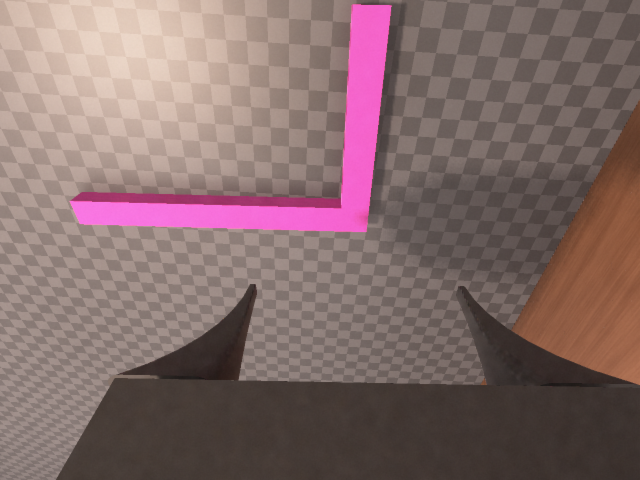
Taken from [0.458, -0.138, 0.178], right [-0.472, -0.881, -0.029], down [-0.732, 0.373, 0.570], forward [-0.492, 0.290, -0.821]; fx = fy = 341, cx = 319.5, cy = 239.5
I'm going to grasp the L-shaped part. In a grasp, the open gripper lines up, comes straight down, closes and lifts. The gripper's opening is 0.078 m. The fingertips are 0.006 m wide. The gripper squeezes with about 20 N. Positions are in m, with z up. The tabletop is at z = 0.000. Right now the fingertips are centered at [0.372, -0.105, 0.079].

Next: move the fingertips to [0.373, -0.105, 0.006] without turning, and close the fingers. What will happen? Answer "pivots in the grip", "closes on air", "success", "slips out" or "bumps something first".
bumps something first
